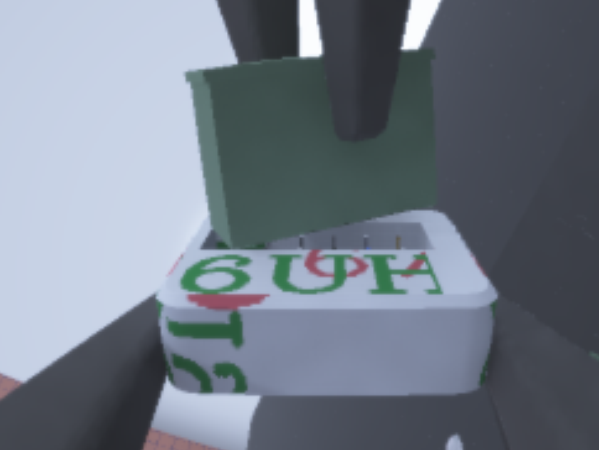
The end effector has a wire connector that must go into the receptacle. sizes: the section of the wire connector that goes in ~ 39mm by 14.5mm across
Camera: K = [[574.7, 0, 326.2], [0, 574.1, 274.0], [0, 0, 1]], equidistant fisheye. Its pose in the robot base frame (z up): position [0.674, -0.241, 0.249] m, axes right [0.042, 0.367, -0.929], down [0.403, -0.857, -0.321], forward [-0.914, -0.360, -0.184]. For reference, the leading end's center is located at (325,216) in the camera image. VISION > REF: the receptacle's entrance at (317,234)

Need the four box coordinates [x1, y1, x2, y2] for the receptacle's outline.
[198, 222, 434, 250]
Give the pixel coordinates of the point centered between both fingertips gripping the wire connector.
(317,133)
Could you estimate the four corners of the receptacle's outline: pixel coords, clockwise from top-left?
(215,222), (420,222), (434,249), (198,250)
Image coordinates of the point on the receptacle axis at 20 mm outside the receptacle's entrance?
(316,123)
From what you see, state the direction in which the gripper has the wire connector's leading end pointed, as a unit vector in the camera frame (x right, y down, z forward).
[0.09, 0.92, 0.38]
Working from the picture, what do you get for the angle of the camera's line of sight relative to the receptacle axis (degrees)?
71°
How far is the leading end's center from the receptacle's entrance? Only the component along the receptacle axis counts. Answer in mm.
3 mm
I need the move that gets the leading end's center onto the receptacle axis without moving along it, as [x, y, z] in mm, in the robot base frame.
[2.2, -0.5, 1.4]
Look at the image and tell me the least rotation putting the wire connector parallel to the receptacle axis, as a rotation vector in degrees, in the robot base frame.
[-5, 0, -1]
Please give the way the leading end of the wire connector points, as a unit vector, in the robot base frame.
[0.02, -0.89, -0.45]
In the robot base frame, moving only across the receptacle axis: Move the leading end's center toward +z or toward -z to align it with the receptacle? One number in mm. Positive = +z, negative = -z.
1
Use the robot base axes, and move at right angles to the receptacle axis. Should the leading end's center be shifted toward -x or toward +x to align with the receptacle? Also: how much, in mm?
+x, 2 mm
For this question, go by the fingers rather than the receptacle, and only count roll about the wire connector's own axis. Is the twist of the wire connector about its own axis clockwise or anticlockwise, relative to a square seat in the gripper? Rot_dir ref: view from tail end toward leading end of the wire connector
Clockwise
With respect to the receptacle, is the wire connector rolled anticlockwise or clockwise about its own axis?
Anticlockwise
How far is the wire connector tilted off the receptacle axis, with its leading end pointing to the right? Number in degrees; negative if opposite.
5
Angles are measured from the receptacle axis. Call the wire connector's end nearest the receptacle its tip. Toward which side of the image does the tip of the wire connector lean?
Right
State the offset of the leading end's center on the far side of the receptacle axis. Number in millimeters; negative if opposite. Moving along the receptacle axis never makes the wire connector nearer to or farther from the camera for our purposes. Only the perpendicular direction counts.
2
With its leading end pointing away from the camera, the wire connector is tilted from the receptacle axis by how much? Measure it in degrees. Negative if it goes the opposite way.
0
